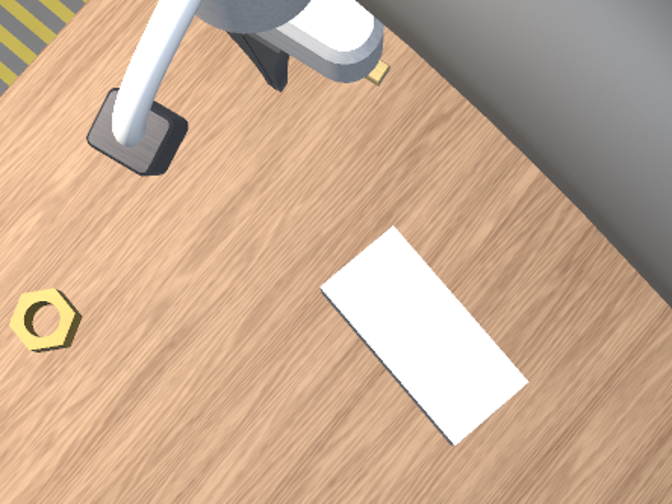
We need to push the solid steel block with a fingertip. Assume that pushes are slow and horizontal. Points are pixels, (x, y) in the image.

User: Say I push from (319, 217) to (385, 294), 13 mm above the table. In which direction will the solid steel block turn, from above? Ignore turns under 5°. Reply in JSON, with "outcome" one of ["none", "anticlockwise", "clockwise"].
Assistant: {"outcome": "none"}
